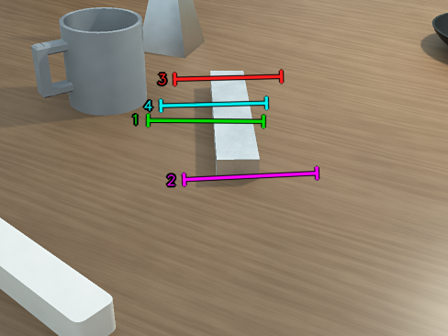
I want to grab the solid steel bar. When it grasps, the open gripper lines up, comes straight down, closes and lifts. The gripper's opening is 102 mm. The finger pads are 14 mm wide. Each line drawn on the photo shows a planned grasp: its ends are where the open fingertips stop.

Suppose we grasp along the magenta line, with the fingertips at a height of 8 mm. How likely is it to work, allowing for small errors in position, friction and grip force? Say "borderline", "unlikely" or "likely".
unlikely
